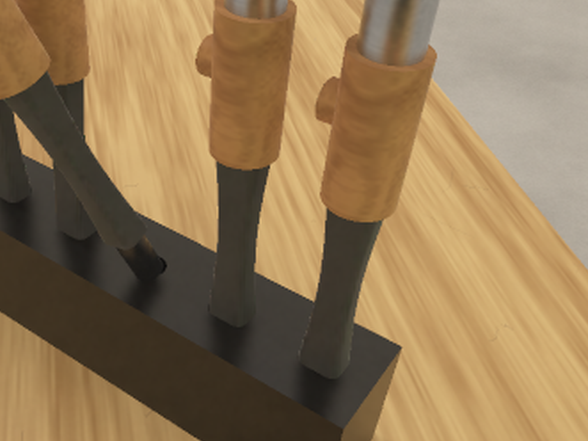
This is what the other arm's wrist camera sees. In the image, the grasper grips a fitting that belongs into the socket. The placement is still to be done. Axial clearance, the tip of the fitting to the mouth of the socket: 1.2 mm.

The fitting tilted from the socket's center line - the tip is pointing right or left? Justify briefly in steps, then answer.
Tip at (150, 271)
30 mm back along its center line: (63, 143)
If it were straight, that would be at (145, 124)
The difference has a component of 83.0 px left
At about 6.74 px/mm, that's 83.0 / 6.74 = 12.3 mm
Its top leans asin(12.3 / 30) = 24° that way, so its tip points right
Final answer: Right
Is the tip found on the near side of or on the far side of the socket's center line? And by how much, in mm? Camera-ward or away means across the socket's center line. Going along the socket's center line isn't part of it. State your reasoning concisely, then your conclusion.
Tip at (150, 271), socket at (150, 265)
Gap along the axis ≈ 1.2 mm
Pushed straight in, it lands at (150, 275)
Its miss has a component of 10.1 px to the near side
Scale that way ≈ 3.76 px/mm
Offset = 10.1 / 3.76 = 2.7 mm
Final answer: 2.7 mm to the near side
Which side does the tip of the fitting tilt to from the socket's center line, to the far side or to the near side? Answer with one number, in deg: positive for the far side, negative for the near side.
2
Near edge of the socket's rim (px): (150, 277)
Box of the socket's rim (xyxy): [133, 254, 166, 277]
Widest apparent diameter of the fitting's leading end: 30 px
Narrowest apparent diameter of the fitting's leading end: 19 px
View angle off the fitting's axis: 50 degrees
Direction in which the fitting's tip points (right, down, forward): [0.37, 0.64, 0.68]
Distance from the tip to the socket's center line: 2.7 mm
